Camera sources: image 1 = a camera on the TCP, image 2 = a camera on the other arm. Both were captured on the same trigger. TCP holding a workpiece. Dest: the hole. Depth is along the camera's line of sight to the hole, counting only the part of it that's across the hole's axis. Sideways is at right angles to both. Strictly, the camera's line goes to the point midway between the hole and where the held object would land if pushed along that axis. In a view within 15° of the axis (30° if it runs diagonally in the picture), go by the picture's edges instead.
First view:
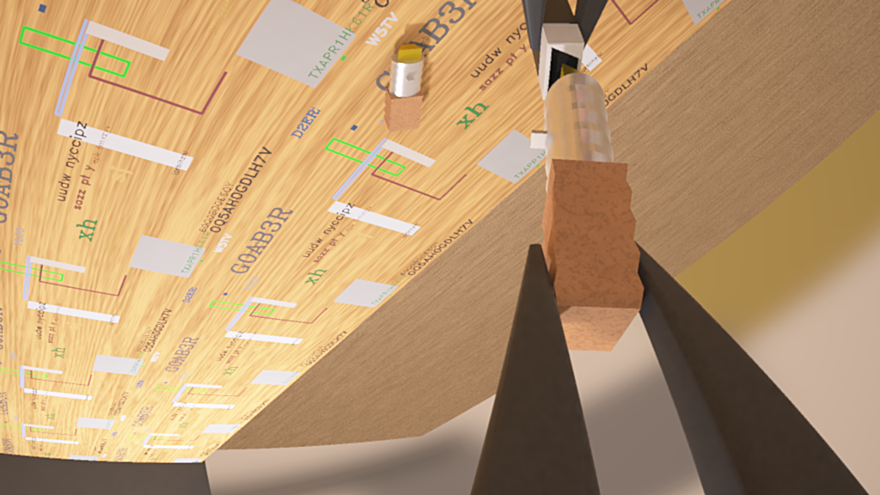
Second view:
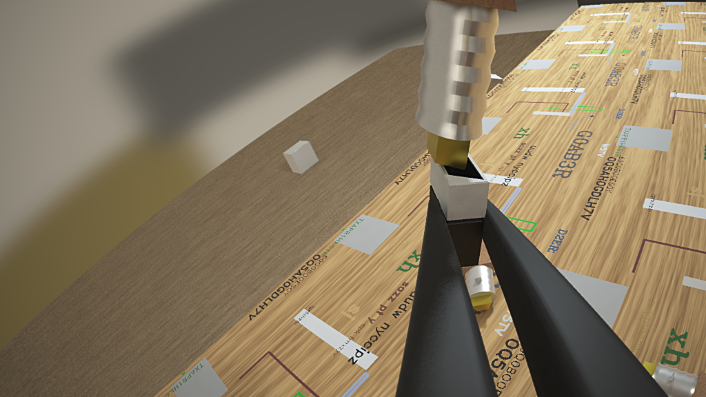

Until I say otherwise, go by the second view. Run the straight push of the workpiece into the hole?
Not yet. Swing the workpiece's rear end 5.9° to the left and 2.2° toward the viewer, pivoting on its tip. Move the workpiece 5.0 mm to the right and 4.3 mm toward the viewer. Then slide it straight in.
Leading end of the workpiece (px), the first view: [571, 86]
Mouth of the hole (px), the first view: [563, 73]
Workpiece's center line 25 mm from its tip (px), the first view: [576, 135]
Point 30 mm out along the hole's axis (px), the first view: [578, 133]
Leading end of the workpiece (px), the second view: [443, 156]
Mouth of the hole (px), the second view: [458, 164]
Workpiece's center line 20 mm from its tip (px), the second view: [451, 97]
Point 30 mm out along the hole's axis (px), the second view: [462, 72]
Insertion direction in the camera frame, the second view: [0.06, 0.86, 0.50]
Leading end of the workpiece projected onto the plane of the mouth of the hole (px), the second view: [443, 158]
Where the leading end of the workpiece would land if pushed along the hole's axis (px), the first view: [571, 85]
